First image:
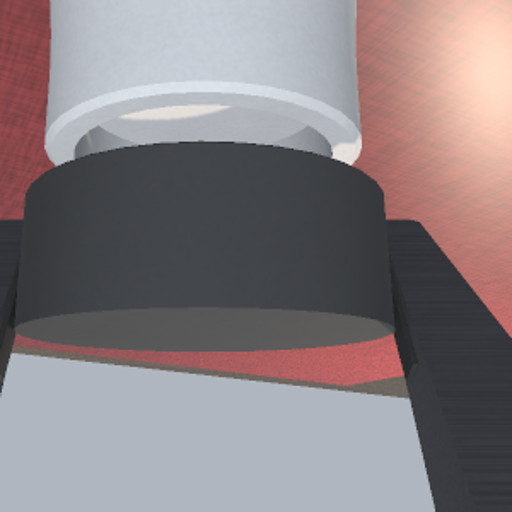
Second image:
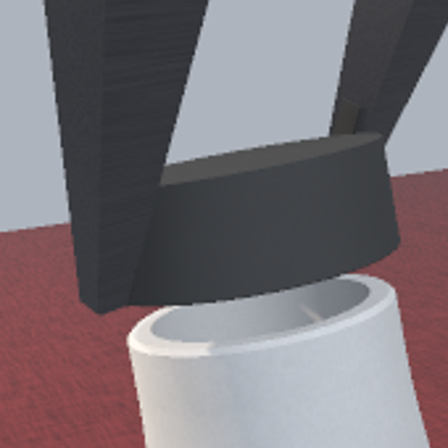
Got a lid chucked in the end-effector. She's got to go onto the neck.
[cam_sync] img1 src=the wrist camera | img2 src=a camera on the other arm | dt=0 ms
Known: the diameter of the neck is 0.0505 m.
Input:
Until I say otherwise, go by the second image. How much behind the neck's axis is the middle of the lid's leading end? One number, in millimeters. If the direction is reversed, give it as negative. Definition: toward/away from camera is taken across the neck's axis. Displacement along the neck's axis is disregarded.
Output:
0
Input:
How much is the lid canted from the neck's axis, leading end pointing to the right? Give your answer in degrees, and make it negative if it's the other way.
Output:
0.0
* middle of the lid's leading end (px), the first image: (204, 210)
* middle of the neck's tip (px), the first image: (203, 163)
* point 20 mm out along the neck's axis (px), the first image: (203, 284)
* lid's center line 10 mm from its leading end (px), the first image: (204, 272)
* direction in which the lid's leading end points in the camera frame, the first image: [0.00, -0.96, 0.28]
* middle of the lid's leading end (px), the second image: (252, 265)
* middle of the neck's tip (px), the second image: (259, 307)
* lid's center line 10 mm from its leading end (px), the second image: (242, 212)
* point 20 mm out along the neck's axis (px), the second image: (240, 202)
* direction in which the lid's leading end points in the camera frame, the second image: [0.18, 0.98, 0.08]
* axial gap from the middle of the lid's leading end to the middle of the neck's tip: 8 mm
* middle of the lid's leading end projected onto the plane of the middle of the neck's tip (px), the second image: (260, 307)
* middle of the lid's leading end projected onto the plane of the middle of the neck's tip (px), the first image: (204, 162)
